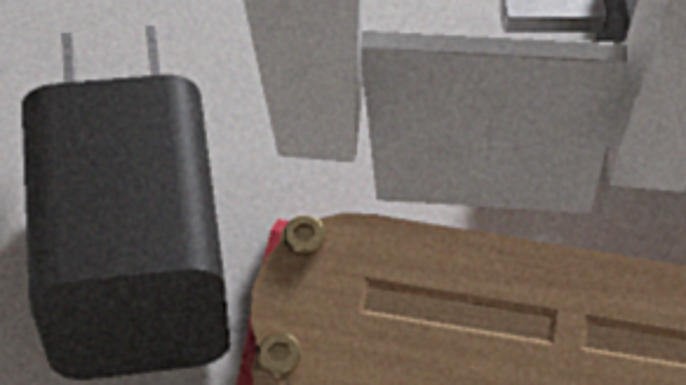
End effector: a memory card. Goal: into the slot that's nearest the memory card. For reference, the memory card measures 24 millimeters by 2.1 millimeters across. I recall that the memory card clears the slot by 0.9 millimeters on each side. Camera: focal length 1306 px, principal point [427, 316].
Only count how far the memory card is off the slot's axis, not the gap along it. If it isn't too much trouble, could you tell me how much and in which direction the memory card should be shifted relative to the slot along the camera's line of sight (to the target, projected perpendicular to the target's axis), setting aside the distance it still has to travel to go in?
1 mm away from the camera
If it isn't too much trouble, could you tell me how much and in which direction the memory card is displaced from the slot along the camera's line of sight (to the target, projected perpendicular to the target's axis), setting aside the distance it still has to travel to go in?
1 mm toward the camera
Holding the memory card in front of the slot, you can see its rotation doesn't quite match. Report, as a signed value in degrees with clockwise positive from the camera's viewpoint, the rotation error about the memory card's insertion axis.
-5 degrees
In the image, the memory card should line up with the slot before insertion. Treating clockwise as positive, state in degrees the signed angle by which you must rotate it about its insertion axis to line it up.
+5°
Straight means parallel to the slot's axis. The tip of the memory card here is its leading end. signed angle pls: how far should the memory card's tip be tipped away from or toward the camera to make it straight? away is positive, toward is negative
-2°
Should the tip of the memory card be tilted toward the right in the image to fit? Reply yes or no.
no
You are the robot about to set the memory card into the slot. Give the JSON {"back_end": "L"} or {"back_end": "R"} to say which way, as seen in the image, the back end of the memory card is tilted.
{"back_end": "L"}
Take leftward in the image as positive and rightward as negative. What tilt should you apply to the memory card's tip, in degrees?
4°
